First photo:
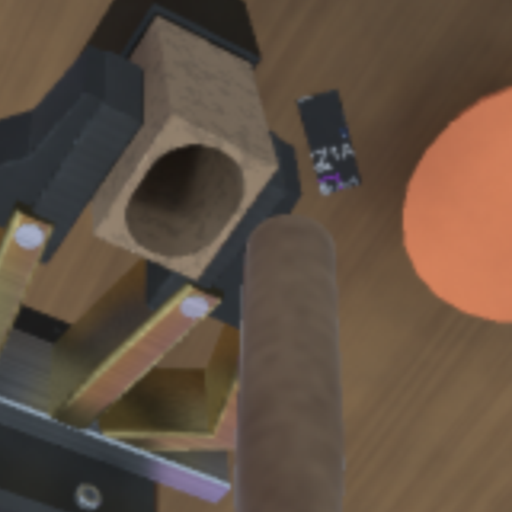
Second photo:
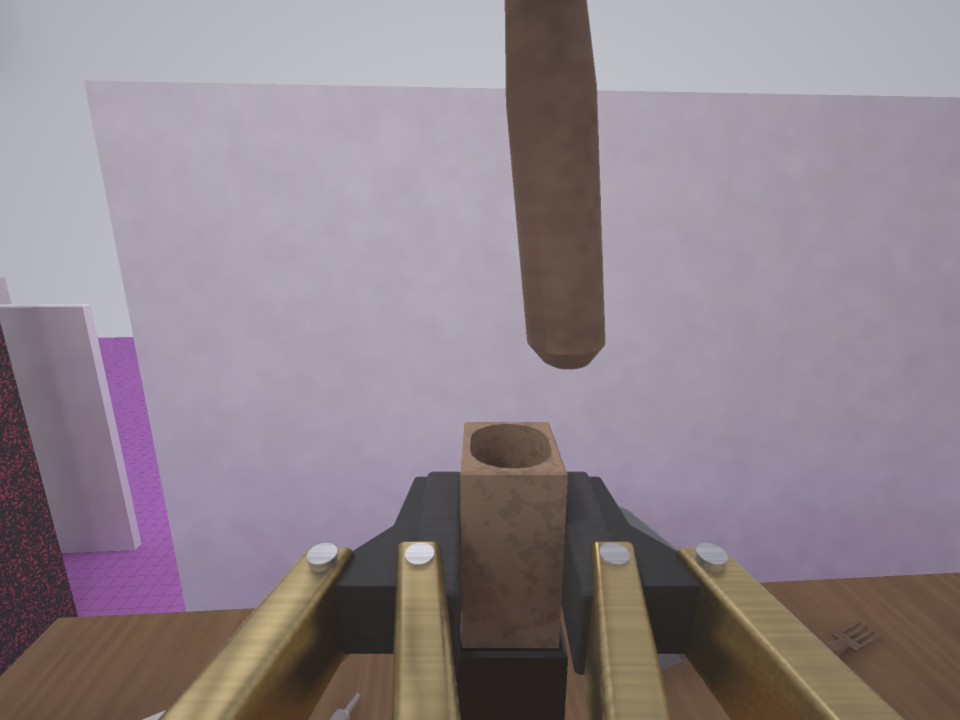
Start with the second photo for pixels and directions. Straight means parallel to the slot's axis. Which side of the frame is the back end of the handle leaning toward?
Left
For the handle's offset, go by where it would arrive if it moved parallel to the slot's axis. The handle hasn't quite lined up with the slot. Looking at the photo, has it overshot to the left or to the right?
It has overshot to the right.
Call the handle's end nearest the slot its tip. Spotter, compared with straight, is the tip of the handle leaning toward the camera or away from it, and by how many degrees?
Away from the camera, 5°
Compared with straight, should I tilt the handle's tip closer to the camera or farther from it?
Closer to the camera.
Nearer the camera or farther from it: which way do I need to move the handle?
Nearer the camera.
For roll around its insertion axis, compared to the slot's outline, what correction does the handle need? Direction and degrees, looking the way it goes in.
Clockwise 27°
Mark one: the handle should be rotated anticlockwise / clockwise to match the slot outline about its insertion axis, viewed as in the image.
clockwise
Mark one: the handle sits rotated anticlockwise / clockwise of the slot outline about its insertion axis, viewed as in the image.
anticlockwise
